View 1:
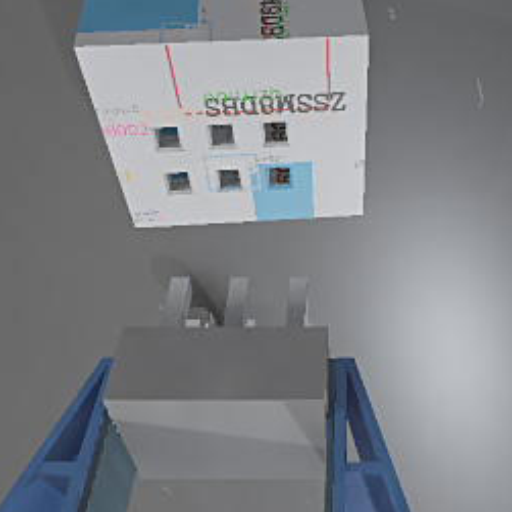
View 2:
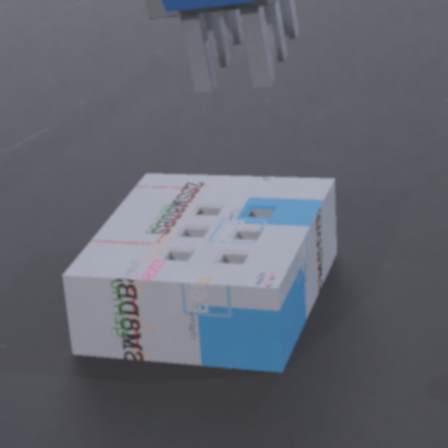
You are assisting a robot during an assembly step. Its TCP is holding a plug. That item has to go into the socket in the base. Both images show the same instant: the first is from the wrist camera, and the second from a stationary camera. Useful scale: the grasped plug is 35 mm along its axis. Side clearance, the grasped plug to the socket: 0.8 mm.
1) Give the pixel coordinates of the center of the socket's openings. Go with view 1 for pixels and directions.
(225, 159)
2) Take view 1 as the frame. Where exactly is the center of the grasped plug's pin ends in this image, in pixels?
(244, 305)
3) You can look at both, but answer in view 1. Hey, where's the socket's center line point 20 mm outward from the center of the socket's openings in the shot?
(225, 219)
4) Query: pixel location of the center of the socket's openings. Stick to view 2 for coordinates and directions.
(219, 232)
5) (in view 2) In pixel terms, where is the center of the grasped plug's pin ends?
(248, 61)
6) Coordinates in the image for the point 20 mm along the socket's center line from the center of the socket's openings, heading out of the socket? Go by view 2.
(213, 146)
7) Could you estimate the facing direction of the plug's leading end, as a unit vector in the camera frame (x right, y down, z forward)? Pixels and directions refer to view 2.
[0.25, 0.84, 0.48]
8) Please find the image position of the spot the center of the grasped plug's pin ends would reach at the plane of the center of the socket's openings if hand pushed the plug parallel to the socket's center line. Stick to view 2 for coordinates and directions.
(257, 228)
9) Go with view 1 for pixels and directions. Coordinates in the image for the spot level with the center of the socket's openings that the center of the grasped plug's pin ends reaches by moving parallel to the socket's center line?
(242, 186)
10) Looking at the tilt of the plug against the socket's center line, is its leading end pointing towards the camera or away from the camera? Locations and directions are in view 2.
Away
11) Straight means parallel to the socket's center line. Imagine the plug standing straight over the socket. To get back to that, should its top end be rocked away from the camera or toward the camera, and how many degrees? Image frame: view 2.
Away from the camera, 4 degrees.
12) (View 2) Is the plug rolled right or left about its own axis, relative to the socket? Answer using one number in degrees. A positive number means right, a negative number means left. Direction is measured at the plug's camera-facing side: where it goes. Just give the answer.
1
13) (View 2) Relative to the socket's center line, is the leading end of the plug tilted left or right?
Right
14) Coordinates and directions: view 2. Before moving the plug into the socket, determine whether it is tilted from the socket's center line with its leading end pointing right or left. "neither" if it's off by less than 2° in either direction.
Right
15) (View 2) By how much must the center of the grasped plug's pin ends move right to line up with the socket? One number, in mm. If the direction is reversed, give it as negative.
-8.3
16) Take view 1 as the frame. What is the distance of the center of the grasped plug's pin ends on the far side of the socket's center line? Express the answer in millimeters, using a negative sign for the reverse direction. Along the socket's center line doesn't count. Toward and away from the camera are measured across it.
7.4
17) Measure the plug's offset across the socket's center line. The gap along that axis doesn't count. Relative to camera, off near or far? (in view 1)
Far
